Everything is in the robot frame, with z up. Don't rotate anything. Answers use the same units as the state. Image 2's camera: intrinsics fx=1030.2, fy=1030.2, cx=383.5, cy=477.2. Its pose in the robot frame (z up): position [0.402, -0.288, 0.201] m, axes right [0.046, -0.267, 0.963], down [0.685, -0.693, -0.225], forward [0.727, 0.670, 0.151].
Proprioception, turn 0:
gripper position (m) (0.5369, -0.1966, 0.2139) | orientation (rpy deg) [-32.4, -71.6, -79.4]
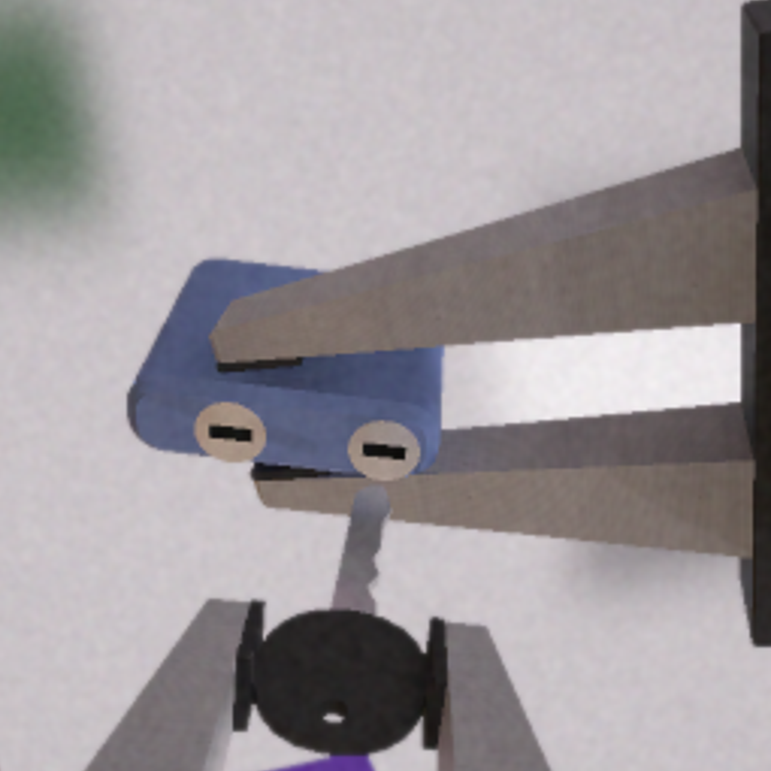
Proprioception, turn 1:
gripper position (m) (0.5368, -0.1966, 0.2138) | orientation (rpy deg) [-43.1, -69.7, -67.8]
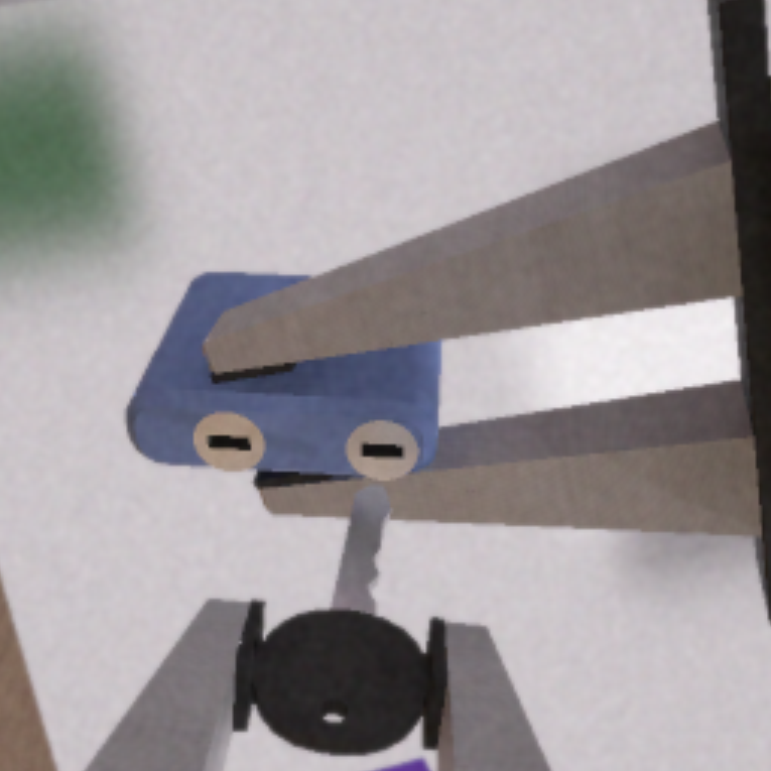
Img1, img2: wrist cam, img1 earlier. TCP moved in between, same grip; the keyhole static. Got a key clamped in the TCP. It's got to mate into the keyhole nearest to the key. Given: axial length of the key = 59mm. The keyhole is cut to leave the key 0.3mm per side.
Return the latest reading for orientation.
[-43.1, -69.7, -67.8]
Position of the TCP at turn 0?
(0.5369, -0.1966, 0.2139)
